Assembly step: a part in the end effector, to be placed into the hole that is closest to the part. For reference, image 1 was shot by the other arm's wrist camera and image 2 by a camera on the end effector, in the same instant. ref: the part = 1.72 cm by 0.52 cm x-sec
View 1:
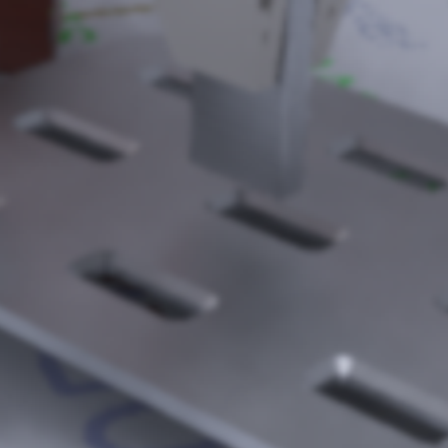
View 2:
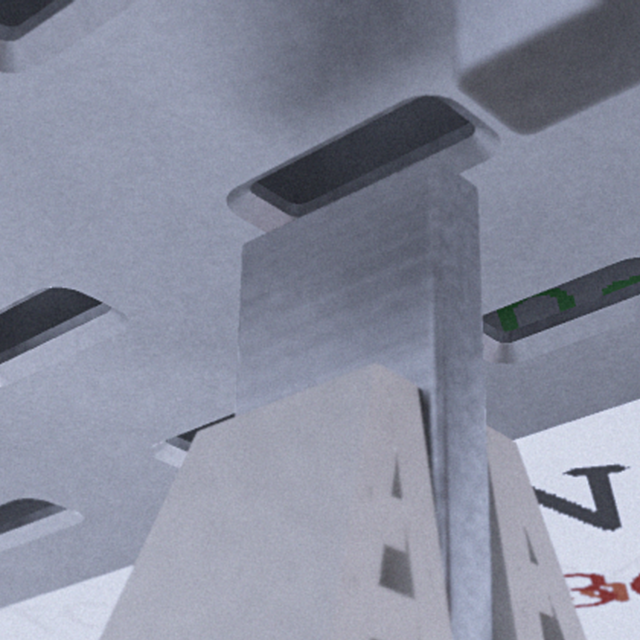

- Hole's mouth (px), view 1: (275, 219)
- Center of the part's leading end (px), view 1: (245, 175)
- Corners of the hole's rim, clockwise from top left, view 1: (213, 205), (240, 192), (339, 234), (313, 247)
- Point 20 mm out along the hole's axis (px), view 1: (283, 83)
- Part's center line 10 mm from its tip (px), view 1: (248, 107)
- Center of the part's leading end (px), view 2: (356, 218)
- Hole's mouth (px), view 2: (359, 174)
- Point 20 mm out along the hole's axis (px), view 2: (358, 426)
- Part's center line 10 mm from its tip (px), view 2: (355, 350)
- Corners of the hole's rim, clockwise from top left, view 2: (242, 201), (430, 106), (482, 145), (297, 233)
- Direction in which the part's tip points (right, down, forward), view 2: [0.00, -0.91, 0.41]
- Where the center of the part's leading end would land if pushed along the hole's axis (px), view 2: (356, 135)
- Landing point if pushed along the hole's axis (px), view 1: (242, 220)
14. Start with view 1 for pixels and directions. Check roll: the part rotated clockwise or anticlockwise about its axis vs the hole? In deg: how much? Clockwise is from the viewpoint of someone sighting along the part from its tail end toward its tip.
1° clockwise
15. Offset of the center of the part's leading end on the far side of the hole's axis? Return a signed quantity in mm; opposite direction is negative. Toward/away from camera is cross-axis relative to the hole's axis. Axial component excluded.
-1.0
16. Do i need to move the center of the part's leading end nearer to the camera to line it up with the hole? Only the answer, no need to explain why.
No
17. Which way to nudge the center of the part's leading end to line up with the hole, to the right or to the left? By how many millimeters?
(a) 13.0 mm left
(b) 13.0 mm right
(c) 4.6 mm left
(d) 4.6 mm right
d
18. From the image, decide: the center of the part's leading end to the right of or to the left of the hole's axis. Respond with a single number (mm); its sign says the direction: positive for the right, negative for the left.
-4.6
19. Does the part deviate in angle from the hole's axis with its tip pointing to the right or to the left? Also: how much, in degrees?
0°
